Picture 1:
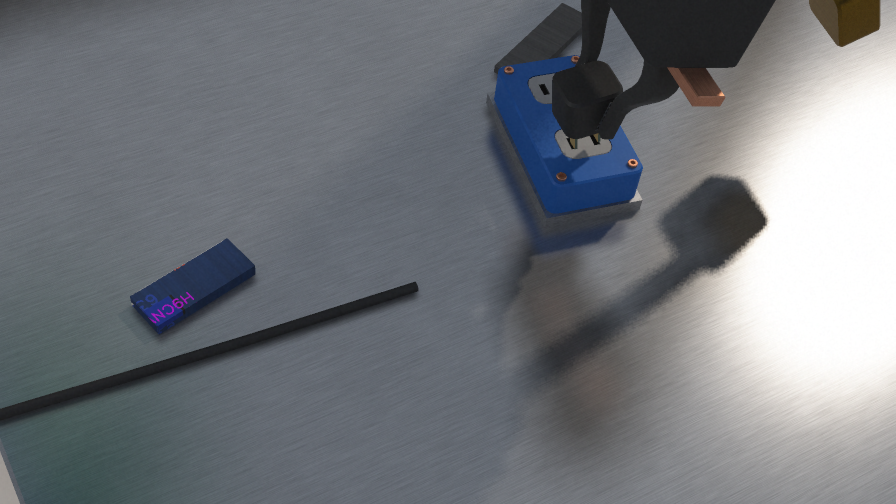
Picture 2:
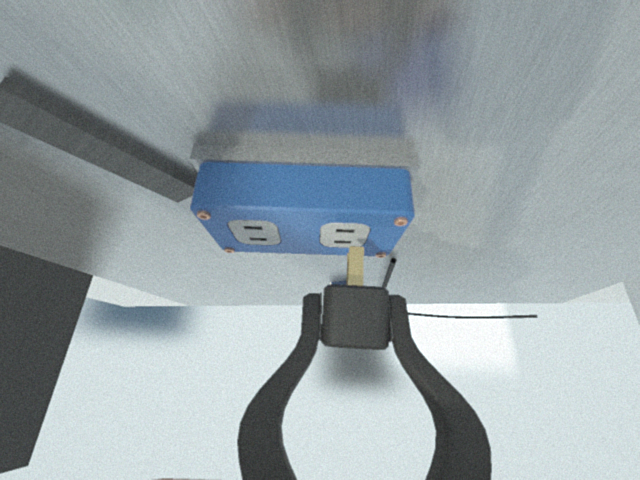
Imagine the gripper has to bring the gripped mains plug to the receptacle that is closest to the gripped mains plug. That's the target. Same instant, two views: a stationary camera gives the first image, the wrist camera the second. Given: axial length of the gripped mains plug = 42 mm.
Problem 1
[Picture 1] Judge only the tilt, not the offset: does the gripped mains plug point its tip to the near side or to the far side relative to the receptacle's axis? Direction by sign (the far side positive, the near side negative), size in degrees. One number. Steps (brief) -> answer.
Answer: If it were straight, the gripped mains plug would be seen about 46° from end-on
It's seen about 43° from end-on
Its rear end leans 46 - 43 = 3° to the near side, so its tip points to the far side
Final answer: 3

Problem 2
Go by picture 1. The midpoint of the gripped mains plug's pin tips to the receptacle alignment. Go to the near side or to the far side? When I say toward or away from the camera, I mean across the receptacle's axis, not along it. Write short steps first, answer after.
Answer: Picture 1: tip at x=585, y=141, receptacle at x=583, y=141
Picture 2: tip at x=355, y=249, receptacle at x=343, y=236
Let g be the gap along the axis, d the offset away from picture 1's camera, and s the offset to the right in picture 1
s ≈ 1.0 mm
In picture 1 it looks -0.1 mm out along the axis: 0.71 g + 0.7 d = -0.1
In picture 2 it looks 6.1 mm out along the axis: 0.91 g - 0.24 d - 0.32 s = 6.1
Solving: g = 5.5 mm, d = -5.8 mm
Final answer: Far side

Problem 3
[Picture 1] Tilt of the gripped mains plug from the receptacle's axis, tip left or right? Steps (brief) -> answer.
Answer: Tip at x=585, y=141
30 mm back along its center line: x=586, y=99
If it were straight, that would be at x=595, y=99
The difference has a component of 8.2 px left
At about 2.05 px/mm, that's 8.2 / 2.05 = 4.0 mm
Its rear end leans asin(4.0 / 30) = 8° that way, so its tip points right
Final answer: Right
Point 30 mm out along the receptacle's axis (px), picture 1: x=593, y=98
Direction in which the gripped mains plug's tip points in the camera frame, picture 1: [0.06, 0.61, 0.79]
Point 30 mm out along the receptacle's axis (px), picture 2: x=344, y=301
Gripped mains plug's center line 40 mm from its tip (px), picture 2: x=352, y=340
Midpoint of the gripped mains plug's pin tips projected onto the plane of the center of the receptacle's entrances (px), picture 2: x=354, y=238
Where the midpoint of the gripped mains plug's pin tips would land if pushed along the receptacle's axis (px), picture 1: x=583, y=149
